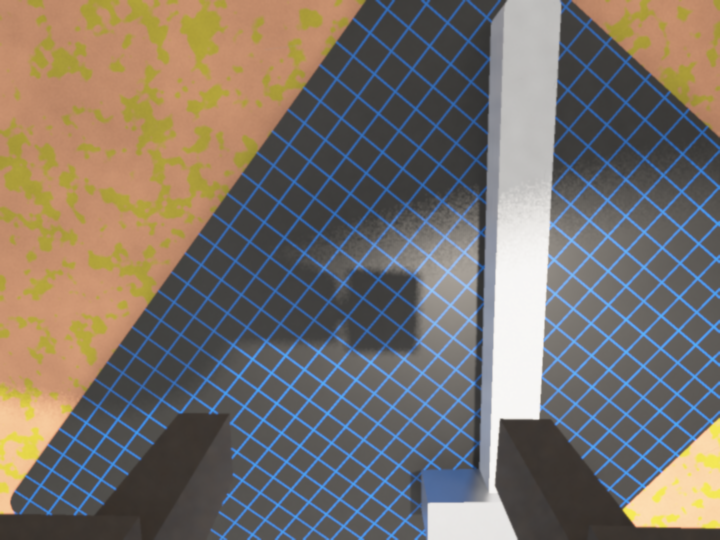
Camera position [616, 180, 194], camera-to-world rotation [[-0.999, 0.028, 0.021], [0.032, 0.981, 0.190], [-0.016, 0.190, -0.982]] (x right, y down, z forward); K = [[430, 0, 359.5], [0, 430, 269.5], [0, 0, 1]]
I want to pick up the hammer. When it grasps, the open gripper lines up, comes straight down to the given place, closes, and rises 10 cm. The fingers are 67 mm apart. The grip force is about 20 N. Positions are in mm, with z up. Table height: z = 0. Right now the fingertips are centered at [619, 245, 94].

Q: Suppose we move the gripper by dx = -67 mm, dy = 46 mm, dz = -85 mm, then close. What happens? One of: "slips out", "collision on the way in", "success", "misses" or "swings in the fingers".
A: success
